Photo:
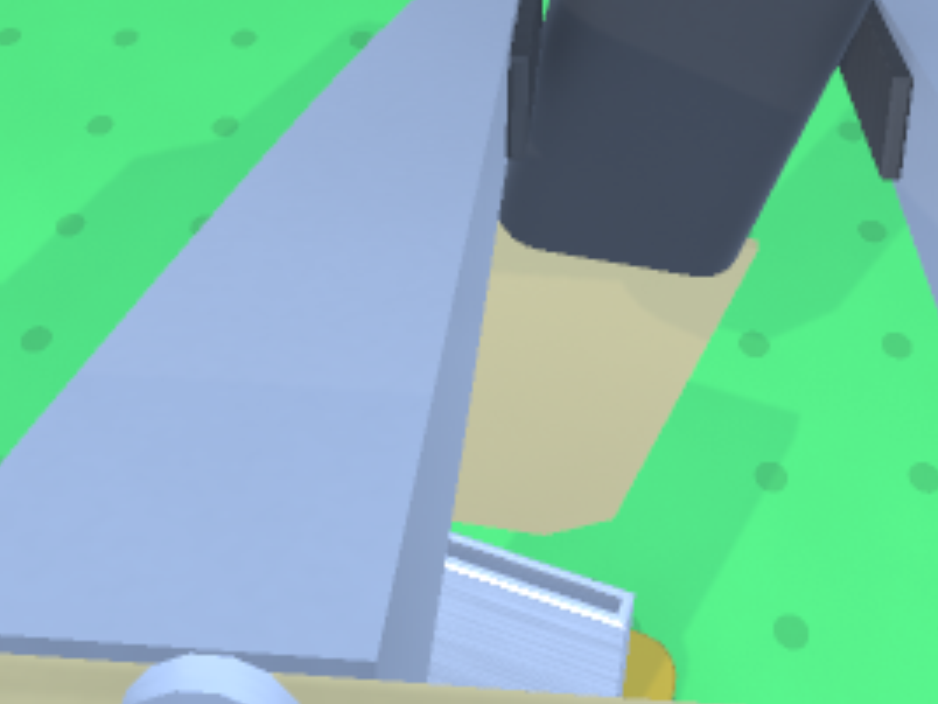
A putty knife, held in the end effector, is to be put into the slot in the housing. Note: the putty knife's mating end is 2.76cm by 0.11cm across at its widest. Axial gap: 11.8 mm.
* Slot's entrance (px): [515, 570]
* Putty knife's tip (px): [492, 525]
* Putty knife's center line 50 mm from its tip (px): [575, 317]
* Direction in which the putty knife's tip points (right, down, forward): [-0.19, 0.68, 0.71]
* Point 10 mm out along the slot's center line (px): [515, 533]
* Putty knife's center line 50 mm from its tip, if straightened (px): [487, 286]
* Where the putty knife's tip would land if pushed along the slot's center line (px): [492, 568]
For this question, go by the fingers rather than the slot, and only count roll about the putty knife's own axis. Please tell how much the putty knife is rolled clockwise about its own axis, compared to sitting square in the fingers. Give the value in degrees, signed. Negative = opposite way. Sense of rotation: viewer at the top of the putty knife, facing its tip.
0.3
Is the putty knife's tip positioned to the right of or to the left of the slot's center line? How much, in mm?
Left, 3 mm
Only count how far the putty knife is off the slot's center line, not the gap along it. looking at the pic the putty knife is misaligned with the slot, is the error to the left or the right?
to the left
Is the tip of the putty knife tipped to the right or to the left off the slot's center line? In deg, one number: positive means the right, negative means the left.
-10.2
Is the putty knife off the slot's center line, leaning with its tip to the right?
No
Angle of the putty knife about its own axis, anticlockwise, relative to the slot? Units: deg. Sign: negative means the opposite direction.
15.3
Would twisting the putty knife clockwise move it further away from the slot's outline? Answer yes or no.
No
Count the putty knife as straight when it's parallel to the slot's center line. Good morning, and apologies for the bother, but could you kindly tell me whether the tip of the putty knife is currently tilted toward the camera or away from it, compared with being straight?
Away
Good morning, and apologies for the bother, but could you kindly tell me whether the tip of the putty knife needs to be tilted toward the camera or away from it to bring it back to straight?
Toward
